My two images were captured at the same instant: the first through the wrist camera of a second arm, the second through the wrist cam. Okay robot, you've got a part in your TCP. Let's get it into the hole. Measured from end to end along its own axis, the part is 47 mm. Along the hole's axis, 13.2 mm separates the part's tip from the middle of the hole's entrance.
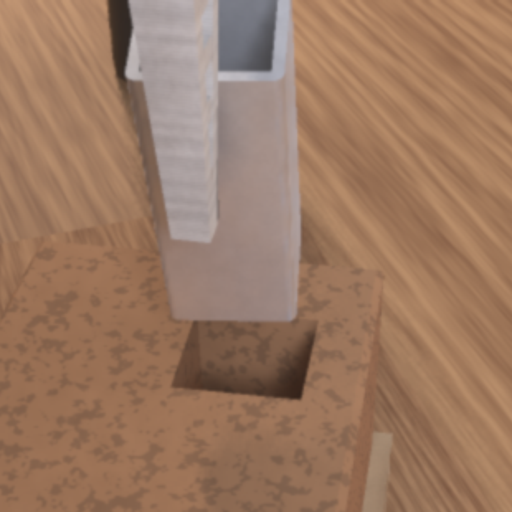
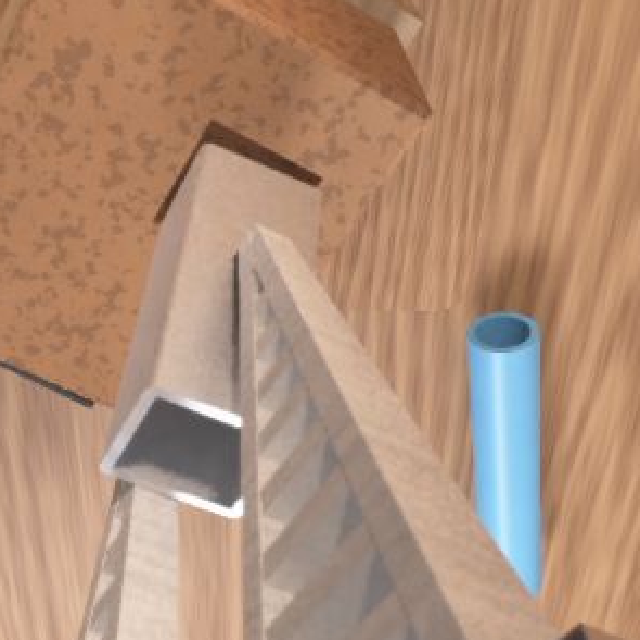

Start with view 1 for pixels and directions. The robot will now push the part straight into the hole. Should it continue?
Not yet. Tilt the part's tail end 3° right and 14° away from the camera, pivoting on its tip. Roll it 5° clockwise, as seen from its tail end. Move the part 1.2 mm right and 4.4 mm towards the camera. Then guide it straight in.

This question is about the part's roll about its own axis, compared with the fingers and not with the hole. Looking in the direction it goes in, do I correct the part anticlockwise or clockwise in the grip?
clockwise
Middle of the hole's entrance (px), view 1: (247, 352)
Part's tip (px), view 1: (237, 272)
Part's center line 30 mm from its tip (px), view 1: (221, 130)
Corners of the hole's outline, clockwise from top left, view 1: (197, 308), (318, 320), (301, 400), (170, 387)
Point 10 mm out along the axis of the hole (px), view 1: (245, 304)
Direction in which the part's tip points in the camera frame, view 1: [0.04, 0.52, 0.85]
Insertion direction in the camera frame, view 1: [0.00, 0.71, 0.70]
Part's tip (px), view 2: (238, 212)
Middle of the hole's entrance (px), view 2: (236, 200)
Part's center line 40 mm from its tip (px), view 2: (204, 411)
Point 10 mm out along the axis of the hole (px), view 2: (237, 228)
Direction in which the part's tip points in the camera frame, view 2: [0.13, -0.72, 0.68]
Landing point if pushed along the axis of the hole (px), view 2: (237, 175)
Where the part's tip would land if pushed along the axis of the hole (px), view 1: (239, 336)

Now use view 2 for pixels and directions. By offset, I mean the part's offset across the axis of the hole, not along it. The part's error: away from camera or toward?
Toward the camera.

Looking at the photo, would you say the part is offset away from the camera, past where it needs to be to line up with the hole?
No

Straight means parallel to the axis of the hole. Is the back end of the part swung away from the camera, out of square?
Yes
